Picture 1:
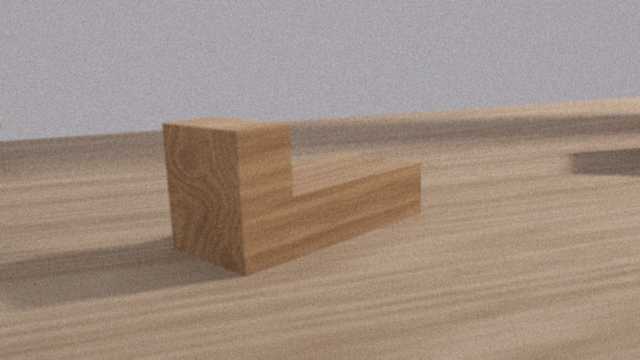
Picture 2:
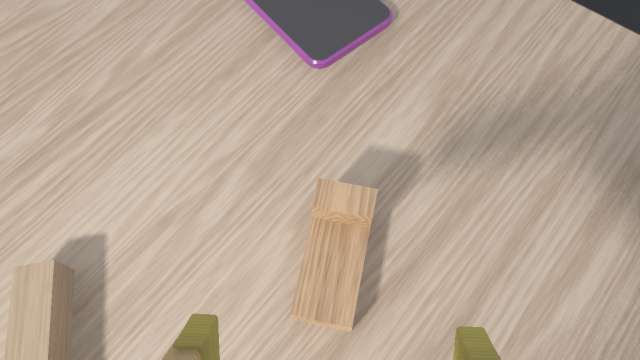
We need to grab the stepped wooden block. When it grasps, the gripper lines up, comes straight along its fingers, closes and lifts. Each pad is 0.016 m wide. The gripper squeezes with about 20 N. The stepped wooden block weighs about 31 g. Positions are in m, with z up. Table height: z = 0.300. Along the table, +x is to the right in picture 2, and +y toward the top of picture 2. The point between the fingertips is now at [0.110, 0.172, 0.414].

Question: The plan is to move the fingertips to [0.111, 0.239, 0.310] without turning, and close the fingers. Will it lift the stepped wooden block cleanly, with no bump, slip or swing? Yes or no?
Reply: Yes
